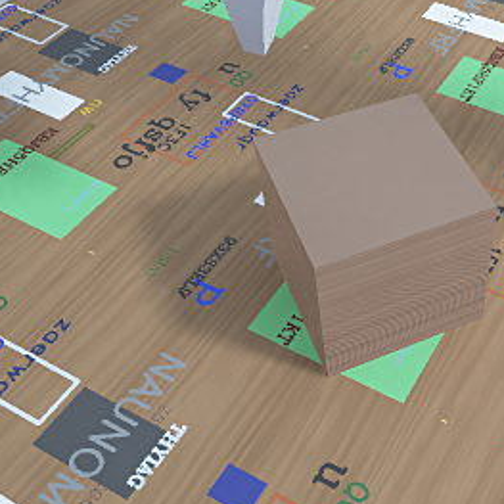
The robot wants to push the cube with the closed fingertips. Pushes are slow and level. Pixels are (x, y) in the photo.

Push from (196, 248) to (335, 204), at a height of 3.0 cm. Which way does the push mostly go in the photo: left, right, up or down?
right

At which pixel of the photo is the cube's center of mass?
(372, 232)

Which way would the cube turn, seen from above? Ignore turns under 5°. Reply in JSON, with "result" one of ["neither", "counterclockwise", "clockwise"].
{"result": "clockwise"}
